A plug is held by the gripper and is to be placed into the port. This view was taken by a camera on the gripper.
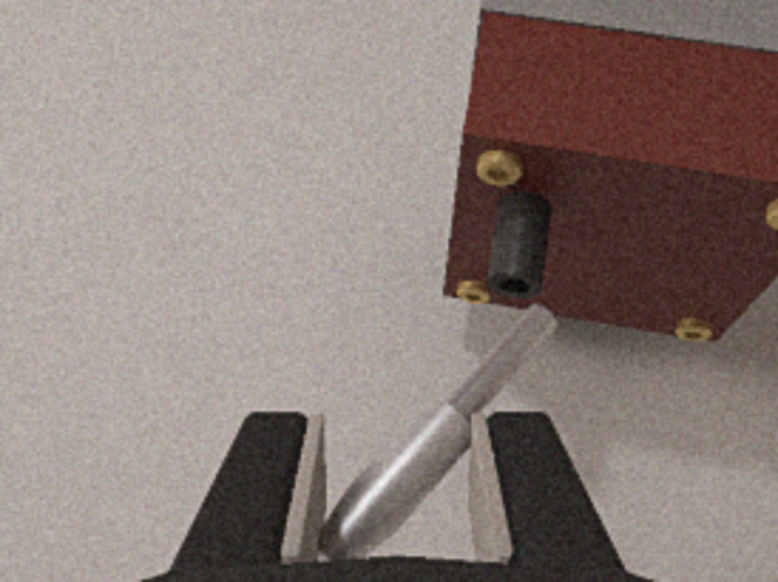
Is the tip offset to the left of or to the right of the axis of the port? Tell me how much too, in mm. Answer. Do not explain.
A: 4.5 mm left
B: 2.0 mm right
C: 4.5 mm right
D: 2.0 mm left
C
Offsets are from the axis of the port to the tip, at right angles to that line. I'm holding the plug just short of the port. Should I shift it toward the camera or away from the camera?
I should shift it away from the camera.
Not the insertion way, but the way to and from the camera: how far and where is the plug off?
8.5 mm too close to the camera
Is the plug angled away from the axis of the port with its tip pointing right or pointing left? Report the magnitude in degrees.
Right, 31°
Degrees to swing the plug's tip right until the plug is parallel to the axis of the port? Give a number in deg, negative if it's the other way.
-31
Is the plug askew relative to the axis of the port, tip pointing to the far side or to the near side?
Far side
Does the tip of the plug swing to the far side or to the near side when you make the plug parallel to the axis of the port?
Near side
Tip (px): (546, 313)
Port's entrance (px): (514, 285)
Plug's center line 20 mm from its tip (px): (441, 431)
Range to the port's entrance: 11.5 cm
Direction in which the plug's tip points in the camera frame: [0.67, -0.64, 0.39]
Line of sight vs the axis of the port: 64°
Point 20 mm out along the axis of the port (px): (495, 428)
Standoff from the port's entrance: 7.3 mm
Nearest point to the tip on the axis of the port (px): (507, 334)
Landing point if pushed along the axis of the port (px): (552, 261)
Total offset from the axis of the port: 9.6 mm
